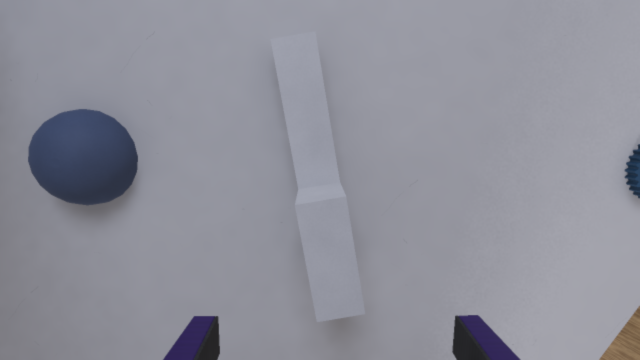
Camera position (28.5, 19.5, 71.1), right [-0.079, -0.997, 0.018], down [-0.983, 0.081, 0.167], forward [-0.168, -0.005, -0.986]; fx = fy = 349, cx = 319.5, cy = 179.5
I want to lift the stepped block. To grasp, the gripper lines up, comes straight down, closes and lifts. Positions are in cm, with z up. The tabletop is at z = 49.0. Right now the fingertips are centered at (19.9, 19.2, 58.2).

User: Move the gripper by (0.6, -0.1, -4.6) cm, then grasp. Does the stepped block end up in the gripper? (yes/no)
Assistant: yes
